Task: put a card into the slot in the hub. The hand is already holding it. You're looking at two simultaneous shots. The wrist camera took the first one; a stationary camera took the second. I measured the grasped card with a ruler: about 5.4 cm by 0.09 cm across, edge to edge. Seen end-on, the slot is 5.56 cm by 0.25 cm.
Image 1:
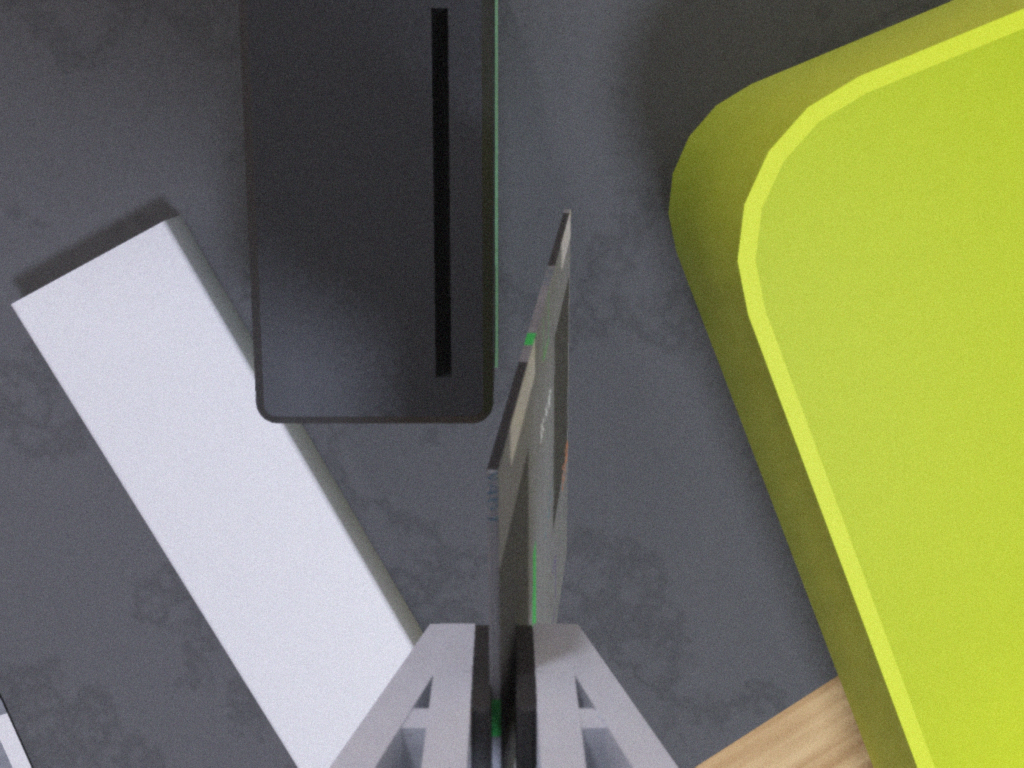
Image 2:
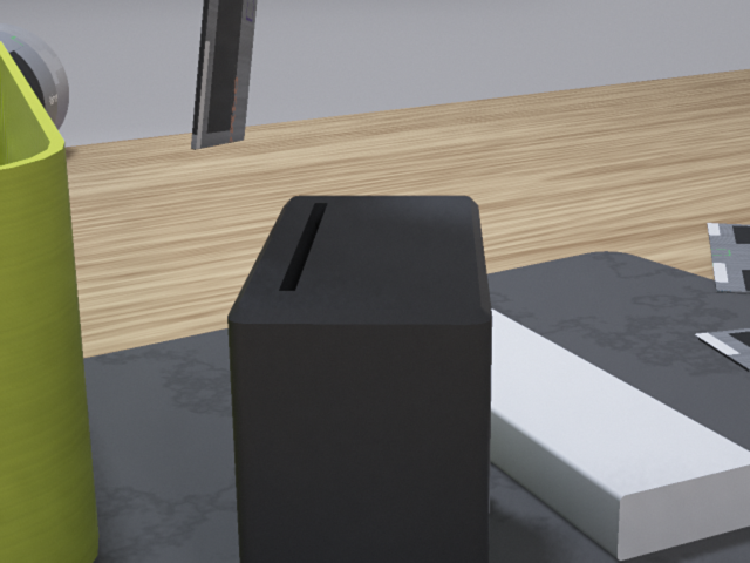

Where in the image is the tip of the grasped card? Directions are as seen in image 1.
(565, 388)

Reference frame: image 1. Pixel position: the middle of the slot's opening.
(441, 198)

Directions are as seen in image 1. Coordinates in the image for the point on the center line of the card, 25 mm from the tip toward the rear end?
(552, 458)

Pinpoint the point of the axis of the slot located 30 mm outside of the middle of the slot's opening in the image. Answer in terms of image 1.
(430, 215)

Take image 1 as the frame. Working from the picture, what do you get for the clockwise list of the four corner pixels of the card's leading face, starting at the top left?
(564, 218), (570, 218), (567, 542), (561, 541)

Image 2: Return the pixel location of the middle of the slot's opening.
(306, 241)

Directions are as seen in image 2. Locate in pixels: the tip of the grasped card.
(220, 144)

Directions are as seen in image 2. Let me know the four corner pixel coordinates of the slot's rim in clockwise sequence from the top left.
(314, 202), (327, 202), (295, 290), (278, 290)

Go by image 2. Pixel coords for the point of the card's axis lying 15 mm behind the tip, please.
(227, 63)

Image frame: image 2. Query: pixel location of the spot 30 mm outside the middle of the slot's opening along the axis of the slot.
(300, 61)

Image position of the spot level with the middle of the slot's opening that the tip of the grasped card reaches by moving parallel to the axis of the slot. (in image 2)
(223, 203)

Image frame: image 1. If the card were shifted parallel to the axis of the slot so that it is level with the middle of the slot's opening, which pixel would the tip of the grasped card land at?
(562, 372)

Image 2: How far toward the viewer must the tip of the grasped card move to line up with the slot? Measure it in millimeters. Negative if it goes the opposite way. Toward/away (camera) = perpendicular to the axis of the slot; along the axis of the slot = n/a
29

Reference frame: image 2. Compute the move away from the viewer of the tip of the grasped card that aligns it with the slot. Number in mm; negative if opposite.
-29

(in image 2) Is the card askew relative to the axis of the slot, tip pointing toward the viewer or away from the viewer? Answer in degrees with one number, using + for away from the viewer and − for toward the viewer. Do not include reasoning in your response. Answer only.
-8

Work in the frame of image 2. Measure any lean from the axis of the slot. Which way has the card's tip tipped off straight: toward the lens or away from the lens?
Toward the lens, by 8°.
